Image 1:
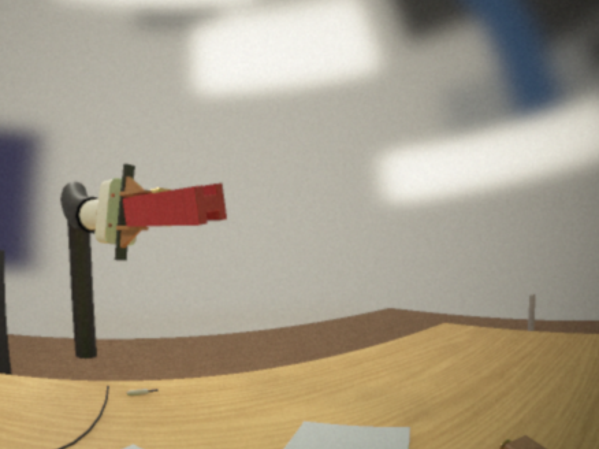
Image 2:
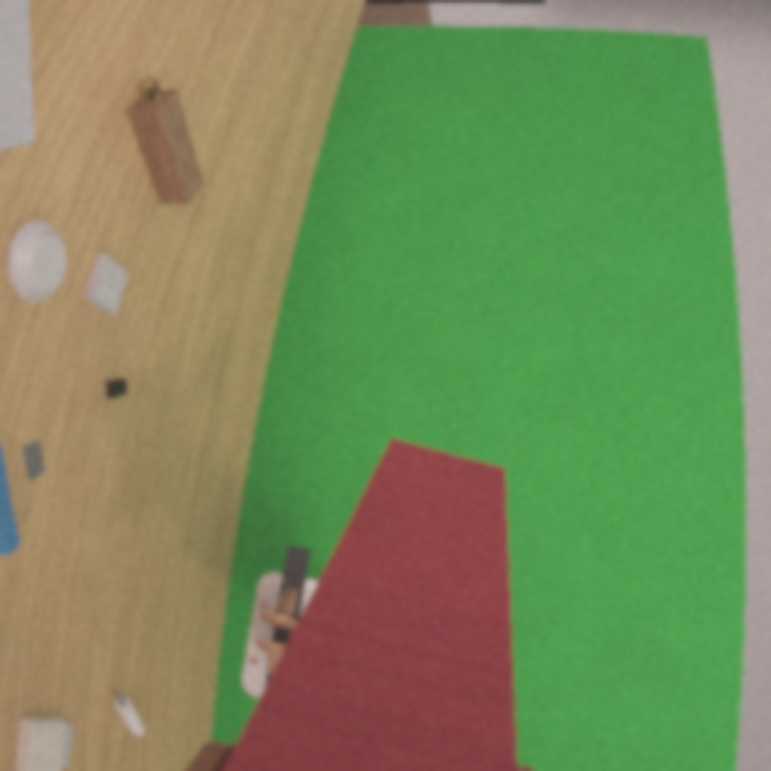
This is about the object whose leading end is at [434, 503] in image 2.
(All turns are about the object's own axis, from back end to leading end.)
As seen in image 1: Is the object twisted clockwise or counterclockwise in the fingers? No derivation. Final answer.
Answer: Counterclockwise
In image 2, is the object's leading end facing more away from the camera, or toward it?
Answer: Away
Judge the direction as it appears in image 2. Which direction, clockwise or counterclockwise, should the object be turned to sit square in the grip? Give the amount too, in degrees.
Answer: Counterclockwise, 15.4°
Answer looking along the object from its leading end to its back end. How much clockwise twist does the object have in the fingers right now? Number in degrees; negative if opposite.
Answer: -15.4
